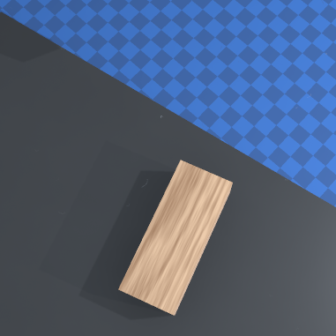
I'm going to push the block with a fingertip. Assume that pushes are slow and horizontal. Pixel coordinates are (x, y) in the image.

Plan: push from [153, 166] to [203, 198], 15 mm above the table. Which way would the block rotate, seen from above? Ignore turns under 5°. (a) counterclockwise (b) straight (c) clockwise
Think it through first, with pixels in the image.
In the image, it goes mostly right.
The center of mass is at [177, 238].
The push's line passes above the center of mass.
Pushing right, above the center of mass, turns it clockwise.
Answer: c
